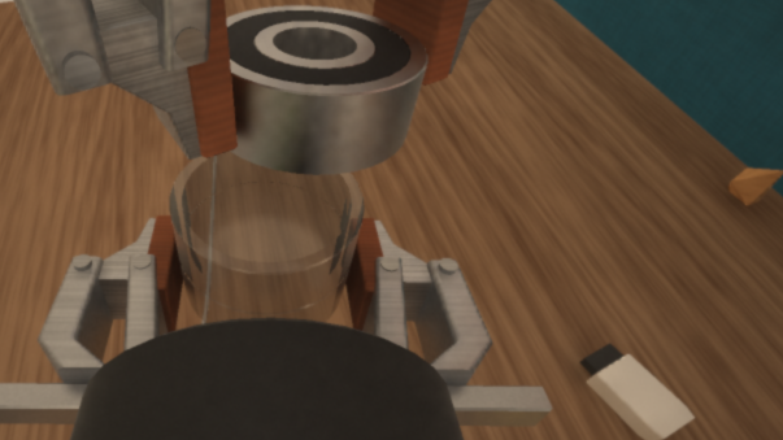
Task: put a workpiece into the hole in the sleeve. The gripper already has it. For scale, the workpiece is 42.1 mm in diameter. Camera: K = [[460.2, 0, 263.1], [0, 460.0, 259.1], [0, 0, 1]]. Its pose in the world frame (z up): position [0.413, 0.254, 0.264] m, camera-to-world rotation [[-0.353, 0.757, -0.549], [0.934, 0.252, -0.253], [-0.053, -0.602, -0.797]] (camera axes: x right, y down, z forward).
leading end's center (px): (306, 116)
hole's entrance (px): (266, 195)
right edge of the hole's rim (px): (351, 201)
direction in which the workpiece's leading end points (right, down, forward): [-0.03, 0.70, 0.72]
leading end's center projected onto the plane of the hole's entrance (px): (297, 198)
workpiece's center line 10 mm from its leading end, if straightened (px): (311, 72)
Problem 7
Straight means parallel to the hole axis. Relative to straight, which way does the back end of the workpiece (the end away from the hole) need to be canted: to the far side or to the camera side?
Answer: Camera side
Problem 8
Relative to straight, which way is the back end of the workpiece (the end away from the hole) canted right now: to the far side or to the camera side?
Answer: Far side
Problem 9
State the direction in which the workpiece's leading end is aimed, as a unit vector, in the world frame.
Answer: [0.15, -0.04, -0.99]
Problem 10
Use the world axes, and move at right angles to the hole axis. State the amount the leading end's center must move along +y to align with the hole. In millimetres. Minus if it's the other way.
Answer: -7.6
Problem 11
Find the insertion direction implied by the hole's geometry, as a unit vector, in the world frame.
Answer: [0.04, -0.06, -1.00]
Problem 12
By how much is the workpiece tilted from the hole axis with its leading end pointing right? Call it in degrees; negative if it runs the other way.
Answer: -0.5
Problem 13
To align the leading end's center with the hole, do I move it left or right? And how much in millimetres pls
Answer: 7.9 mm left
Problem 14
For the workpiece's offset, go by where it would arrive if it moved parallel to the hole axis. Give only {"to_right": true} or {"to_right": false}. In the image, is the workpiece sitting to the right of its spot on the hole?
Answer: {"to_right": true}
